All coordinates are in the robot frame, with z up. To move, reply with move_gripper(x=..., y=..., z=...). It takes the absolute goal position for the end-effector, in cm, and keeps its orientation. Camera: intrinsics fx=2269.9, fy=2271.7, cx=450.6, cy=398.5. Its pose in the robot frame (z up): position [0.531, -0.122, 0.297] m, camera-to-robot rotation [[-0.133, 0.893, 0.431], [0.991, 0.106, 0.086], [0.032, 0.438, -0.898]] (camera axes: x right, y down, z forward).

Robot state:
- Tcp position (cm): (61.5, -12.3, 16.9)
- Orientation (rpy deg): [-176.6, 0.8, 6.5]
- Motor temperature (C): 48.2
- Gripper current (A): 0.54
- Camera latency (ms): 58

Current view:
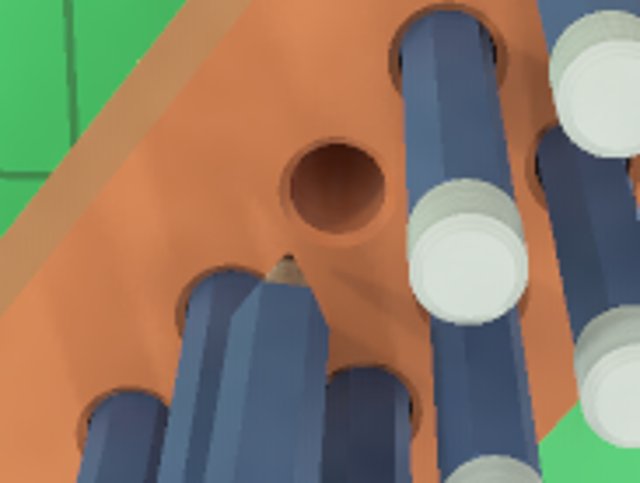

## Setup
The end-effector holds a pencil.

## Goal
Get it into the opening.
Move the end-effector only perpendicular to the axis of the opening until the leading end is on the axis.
move_gripper(x=60.9, y=-11.9, z=16.9)
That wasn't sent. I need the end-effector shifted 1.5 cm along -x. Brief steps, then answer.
Now at (61.5, -12.3, 16.9)
Move by (-1.5, 0.0, 0.0)
x: 61.5 - 1.5 = 60.0
y: -12.3 + 0.0 = -12.3
z: 16.9 + 0.0 = 16.9
Answer: move_gripper(x=60.0, y=-12.3, z=16.9)
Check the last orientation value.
[-176.6, 0.8, 6.5]
